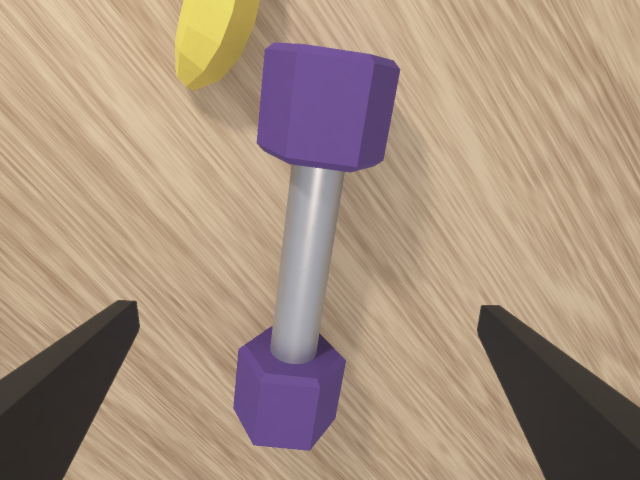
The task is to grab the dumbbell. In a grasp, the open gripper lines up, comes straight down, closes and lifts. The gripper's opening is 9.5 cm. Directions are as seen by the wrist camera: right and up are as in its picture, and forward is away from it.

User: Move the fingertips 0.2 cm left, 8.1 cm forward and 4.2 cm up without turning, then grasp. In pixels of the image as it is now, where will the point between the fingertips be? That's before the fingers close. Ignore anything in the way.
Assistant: [308, 193]

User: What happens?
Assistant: It swings in the fingers, since they grip too far from its center of mass.

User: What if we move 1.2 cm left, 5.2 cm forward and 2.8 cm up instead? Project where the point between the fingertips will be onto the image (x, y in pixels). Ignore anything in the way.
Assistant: [281, 221]

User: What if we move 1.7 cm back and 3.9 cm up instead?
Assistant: [308, 166]
